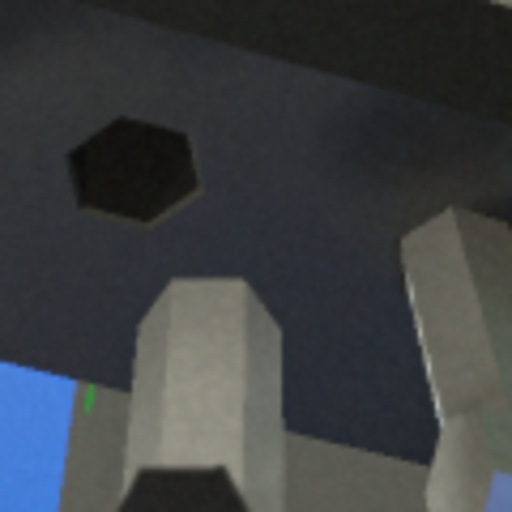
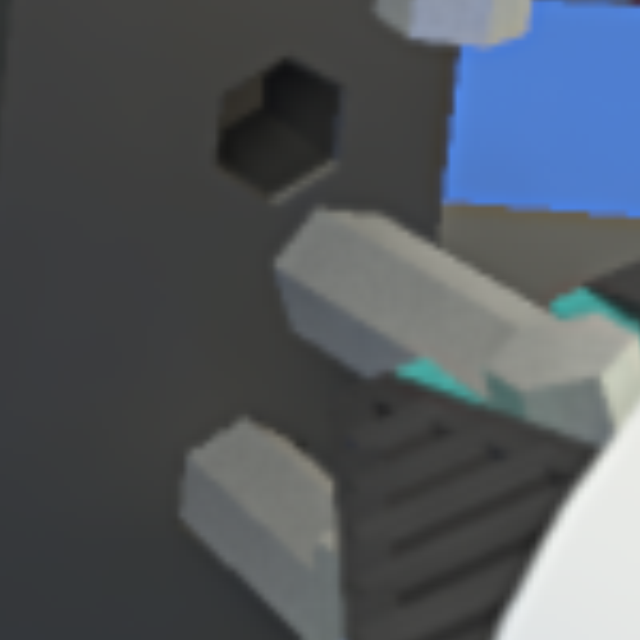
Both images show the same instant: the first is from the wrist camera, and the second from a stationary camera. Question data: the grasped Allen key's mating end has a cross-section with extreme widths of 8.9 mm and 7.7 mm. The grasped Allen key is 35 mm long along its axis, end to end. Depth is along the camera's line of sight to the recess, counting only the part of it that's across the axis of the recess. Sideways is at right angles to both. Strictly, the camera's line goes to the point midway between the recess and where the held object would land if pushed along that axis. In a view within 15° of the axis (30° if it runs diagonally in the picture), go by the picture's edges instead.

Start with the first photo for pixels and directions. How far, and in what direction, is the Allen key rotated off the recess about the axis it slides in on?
21 degrees counterclockwise
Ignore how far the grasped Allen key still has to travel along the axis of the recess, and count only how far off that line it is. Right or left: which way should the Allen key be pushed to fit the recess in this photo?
It should be pushed to the left.
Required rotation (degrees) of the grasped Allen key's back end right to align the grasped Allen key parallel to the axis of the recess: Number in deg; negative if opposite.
5
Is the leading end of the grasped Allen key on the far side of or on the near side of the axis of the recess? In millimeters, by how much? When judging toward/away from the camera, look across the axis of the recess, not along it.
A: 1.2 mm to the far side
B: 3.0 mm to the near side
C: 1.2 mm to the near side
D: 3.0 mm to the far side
D
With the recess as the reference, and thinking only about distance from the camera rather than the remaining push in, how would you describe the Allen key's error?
Further from the camera than the target
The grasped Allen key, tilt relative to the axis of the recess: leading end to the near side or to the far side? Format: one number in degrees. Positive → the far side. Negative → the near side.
2
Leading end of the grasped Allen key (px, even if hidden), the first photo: (209, 321)
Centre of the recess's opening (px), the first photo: (135, 174)
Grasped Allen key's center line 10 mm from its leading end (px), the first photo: (204, 451)
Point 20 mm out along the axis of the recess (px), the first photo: (138, 411)
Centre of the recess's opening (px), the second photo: (281, 130)
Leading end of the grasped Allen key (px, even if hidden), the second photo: (332, 270)
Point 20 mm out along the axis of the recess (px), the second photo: (429, 244)
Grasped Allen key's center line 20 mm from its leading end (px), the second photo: (491, 366)
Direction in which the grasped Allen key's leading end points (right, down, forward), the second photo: [-0.28, -0.17, 0.95]
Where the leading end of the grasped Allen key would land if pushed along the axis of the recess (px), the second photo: (257, 209)
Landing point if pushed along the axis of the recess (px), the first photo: (201, 205)
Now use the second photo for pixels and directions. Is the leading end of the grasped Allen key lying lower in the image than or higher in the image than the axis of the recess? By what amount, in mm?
4.9 mm lower
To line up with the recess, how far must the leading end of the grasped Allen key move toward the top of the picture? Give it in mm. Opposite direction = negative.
4.9
